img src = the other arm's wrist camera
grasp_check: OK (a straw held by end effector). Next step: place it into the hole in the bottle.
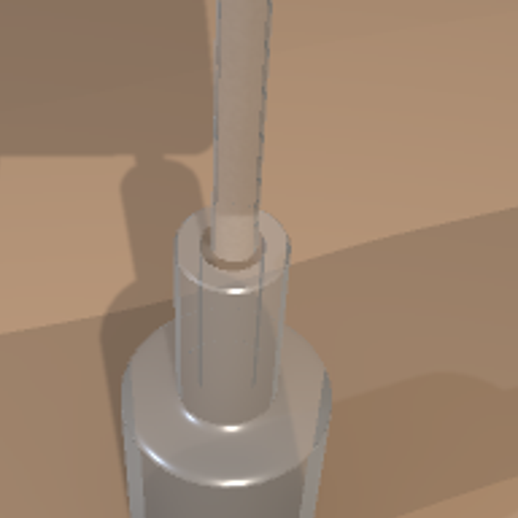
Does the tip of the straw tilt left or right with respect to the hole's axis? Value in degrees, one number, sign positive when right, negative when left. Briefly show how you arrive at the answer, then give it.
Tip at x=234, y=244
30 mm back along its center line: x=242, y=49
If it were straight, that would be at x=242, y=49
The difference has a component of 0.0 px right
At about 10.21 px/mm, that's 0.0 / 10.21 = 0.0 mm
Its upper end leans asin(0.0 / 30) = 0° that way
Answer: 0
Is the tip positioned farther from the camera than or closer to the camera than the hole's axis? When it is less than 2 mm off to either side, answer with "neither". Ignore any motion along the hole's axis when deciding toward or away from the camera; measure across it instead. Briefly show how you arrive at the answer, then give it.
Tip at x=234, y=244, hole at x=232, y=244
Gap along the axis ≈ 7.2 mm
Pushed straight in, it lands at x=232, y=282
Its miss has a component of 37.4 px closer to the camera
Scale that way ≈ 6.31 px/mm
Offset = 37.4 / 6.31 = 5.9 mm
Answer: closer
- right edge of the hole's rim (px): x=265, y=246
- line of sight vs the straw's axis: 40°
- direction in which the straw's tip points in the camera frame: [-0.03, 0.62, 0.78]
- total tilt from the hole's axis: 0°
